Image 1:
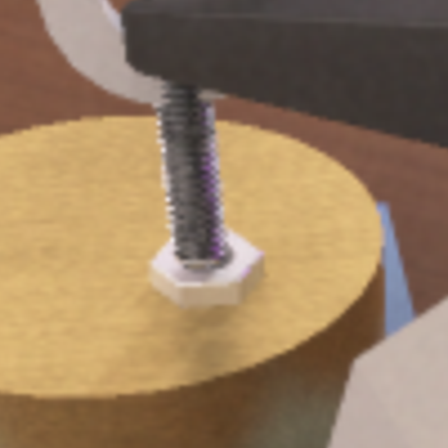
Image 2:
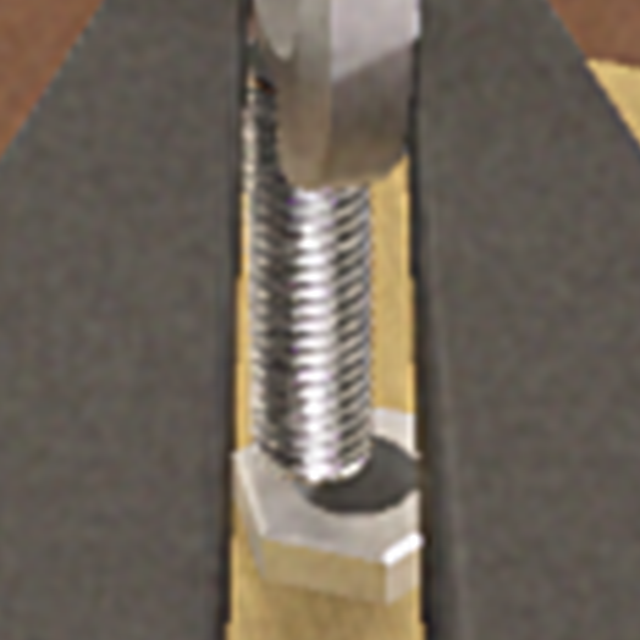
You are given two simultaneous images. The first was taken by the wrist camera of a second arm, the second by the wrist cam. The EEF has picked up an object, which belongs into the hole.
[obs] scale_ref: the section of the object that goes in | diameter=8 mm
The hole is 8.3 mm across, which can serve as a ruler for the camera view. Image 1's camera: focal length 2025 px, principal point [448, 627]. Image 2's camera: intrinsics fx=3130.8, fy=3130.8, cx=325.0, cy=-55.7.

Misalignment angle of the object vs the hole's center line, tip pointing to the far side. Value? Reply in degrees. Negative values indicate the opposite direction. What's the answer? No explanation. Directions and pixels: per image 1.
1
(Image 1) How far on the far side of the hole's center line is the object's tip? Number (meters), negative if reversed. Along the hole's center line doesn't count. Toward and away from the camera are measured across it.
-0.0027
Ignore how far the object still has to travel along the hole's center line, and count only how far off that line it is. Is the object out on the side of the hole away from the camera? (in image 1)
No
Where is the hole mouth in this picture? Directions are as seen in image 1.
[206, 256]
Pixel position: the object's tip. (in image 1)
[200, 252]
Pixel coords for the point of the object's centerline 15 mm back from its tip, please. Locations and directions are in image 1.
[190, 158]
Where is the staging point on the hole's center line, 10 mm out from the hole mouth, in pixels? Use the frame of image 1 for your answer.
[200, 194]
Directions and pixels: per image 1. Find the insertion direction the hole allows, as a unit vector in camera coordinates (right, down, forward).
[0.01, 0.75, 0.66]
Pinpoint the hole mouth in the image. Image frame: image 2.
[355, 473]
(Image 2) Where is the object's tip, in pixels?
[312, 445]
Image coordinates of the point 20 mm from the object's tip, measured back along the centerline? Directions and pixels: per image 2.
[308, 191]
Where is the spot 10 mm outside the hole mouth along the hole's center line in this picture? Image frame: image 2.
[356, 351]
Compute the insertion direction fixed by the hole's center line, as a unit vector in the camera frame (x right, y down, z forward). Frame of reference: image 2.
[0.00, 0.86, 0.52]
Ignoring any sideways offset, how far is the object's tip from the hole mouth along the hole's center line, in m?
0.0022 m
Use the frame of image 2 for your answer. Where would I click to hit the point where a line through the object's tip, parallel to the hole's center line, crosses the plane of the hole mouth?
[312, 471]
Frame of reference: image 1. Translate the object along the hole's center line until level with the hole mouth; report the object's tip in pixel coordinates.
[201, 266]
